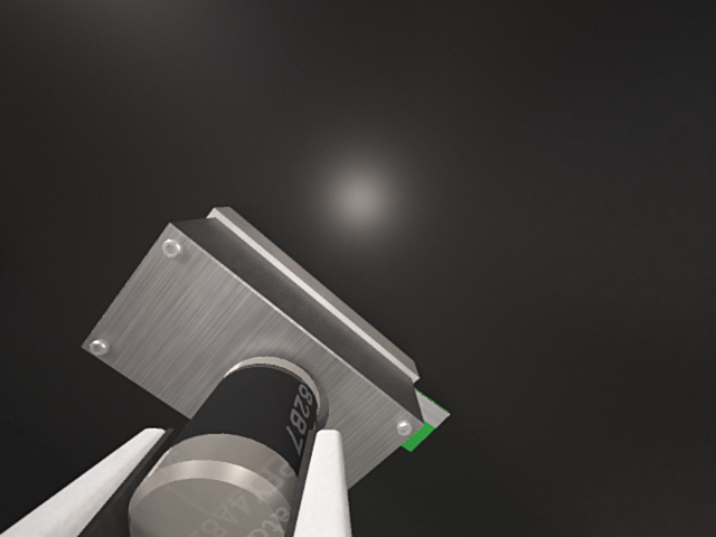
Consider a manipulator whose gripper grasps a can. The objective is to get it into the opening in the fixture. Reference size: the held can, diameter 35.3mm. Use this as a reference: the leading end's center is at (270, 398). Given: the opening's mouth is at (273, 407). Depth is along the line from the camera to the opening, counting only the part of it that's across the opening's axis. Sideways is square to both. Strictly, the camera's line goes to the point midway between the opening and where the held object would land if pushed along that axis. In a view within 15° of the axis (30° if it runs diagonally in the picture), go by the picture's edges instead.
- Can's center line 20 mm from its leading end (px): (248, 447)
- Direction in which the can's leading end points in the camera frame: [0.00, -0.23, 0.97]
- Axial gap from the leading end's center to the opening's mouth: 0.6 mm
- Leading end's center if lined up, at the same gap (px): (272, 408)
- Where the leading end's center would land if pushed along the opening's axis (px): (271, 396)

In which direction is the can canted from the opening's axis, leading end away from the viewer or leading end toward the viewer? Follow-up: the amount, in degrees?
Away, 1.6°

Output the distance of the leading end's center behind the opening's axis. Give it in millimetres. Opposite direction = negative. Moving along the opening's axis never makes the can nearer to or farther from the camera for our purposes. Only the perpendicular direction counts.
-3.9

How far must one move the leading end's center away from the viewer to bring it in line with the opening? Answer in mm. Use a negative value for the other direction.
3.9

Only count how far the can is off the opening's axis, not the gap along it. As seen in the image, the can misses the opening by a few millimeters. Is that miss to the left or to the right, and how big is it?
To the left, 2.1 mm

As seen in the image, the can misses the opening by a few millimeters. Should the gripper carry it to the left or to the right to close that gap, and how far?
To the right, 2.1 mm
